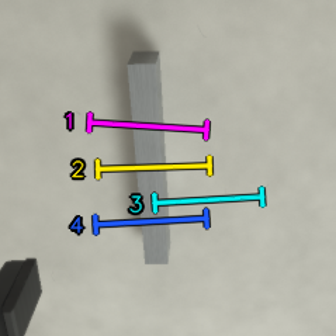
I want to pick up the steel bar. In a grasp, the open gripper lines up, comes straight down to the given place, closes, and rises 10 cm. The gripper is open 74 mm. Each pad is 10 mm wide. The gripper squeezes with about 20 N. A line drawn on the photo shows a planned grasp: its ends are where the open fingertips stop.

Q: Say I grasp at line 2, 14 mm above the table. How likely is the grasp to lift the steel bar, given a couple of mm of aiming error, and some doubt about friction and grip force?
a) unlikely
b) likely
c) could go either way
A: b
